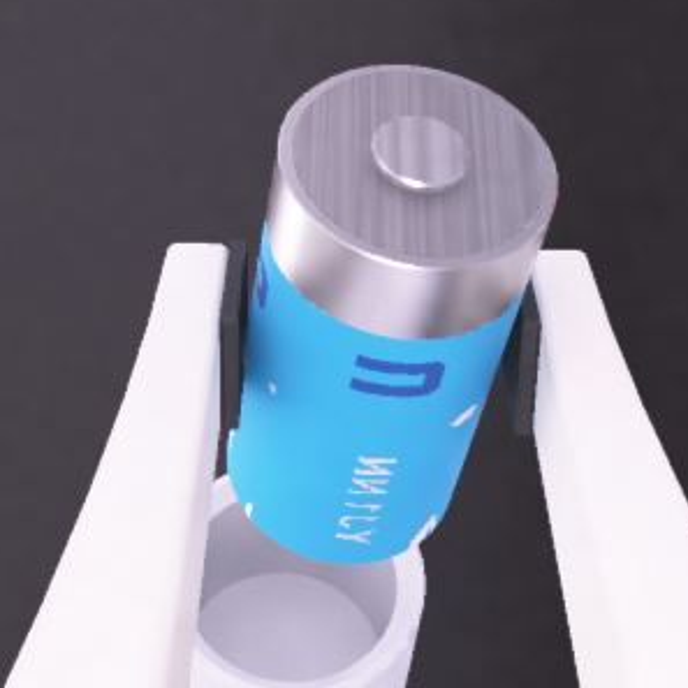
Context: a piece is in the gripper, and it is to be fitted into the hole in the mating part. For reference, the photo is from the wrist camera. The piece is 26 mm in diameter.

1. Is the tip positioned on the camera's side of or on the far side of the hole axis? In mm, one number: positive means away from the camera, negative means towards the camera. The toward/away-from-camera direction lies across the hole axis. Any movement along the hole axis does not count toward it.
1
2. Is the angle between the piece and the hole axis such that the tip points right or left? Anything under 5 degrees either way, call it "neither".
neither
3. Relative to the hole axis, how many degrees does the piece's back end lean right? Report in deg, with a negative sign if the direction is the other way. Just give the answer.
4
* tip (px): (340, 462)
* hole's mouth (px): (291, 572)
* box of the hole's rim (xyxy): [183, 480, 398, 673]
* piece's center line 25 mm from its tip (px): (375, 327)
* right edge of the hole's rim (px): (398, 586)
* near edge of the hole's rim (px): (278, 673)
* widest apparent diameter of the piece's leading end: 228 px
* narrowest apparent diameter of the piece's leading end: 192 px
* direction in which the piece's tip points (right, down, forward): [-0.14, 0.70, 0.70]
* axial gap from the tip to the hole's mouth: 24 mm
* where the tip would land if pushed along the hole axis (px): (325, 573)
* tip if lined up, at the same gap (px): (303, 462)
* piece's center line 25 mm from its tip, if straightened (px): (359, 323)
